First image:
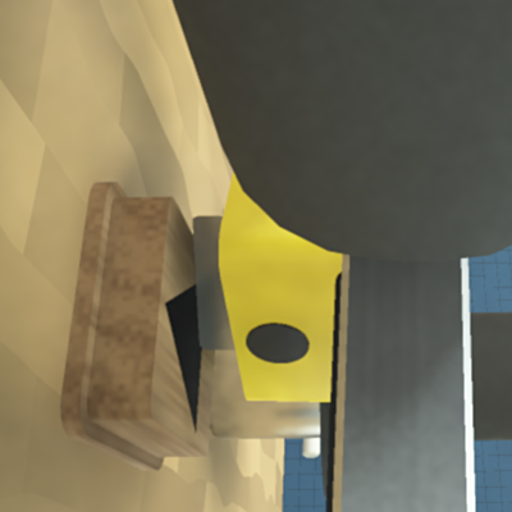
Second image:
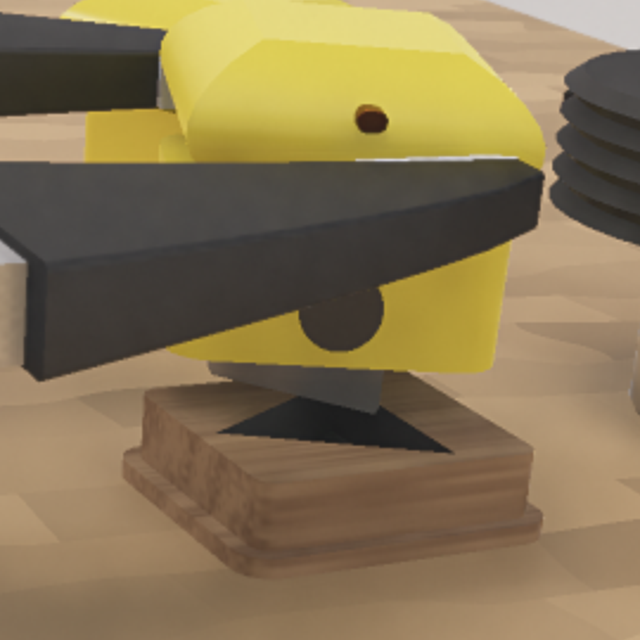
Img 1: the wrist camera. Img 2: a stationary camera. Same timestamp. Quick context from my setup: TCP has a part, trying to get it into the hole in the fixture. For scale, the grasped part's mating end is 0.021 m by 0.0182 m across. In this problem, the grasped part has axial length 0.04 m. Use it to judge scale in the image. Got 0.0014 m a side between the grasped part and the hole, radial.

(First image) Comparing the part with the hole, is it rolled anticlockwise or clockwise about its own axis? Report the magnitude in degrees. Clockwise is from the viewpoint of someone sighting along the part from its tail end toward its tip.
clockwise, 21 deg
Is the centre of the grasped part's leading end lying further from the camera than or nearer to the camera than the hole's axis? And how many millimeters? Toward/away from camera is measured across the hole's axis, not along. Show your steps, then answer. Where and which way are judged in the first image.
The first image: tip at (204, 273), hole at (191, 338)
The second image: tip at (311, 379), hole at (336, 420)
Let g be the gap along the axis, d the offset away from the first image's camera, and s the offset downward in the first image
s ≈ -9.9 mm
In the first image it looks 2.1 mm out along the axis: 0.97 g + 0.23 d + 0.01 s = 2.1
In the second image it looks -3.3 mm across the axis (right is positive): 0.62 d + 0.79 s = -3.3
Solving: g = 0.5 mm, d = 7.3 mm
So: further, 7.3 mm
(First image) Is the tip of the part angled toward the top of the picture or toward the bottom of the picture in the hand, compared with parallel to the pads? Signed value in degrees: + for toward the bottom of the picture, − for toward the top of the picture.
0
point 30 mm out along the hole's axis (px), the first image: (393, 336)
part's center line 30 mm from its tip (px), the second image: (340, 117)
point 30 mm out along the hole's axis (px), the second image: (363, 145)
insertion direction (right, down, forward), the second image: [-0.08, 0.89, 0.45]
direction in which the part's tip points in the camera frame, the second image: [-0.10, 0.87, 0.48]
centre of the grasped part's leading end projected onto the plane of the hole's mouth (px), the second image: (311, 384)
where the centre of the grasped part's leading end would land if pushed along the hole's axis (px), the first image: (201, 273)
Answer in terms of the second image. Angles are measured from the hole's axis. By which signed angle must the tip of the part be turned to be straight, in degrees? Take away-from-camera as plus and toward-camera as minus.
-2°
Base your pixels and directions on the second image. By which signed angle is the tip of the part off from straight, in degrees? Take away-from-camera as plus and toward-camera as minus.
+2°
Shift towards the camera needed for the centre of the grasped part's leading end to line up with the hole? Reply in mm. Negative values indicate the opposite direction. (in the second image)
+11.8
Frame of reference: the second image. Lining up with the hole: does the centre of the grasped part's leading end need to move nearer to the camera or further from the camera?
nearer
